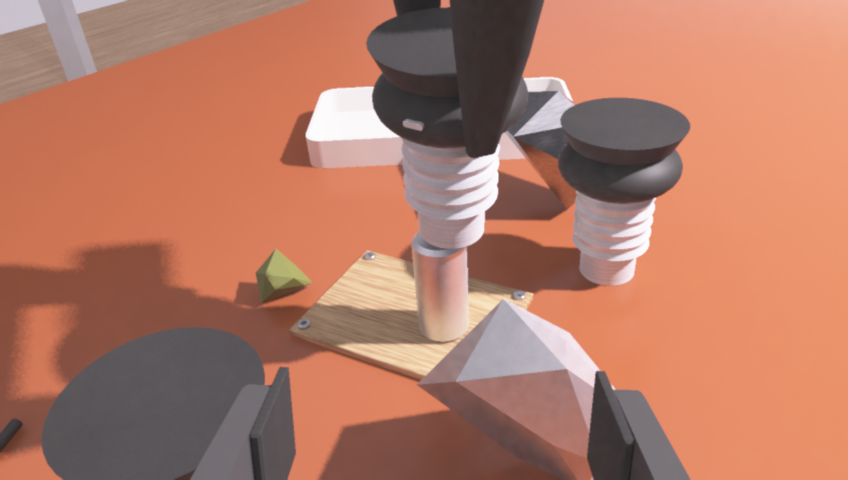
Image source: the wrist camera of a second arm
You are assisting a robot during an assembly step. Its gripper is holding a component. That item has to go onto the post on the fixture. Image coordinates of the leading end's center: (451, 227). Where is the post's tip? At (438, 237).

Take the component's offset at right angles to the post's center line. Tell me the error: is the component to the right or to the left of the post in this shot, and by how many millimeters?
To the right, 6 millimeters
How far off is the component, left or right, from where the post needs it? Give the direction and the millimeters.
6 mm right
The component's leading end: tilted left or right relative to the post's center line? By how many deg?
1° left
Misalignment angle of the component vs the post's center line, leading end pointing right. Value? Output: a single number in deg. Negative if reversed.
-1
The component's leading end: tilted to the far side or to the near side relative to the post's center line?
far side
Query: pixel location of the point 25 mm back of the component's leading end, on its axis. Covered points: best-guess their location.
(450, 180)
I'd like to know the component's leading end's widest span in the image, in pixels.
65
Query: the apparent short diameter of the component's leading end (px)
41
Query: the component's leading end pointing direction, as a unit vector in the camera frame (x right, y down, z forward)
[0.04, 0.76, 0.65]
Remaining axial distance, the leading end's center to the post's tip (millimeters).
4 mm
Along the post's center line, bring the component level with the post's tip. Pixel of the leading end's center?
(451, 235)
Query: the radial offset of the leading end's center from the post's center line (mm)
6
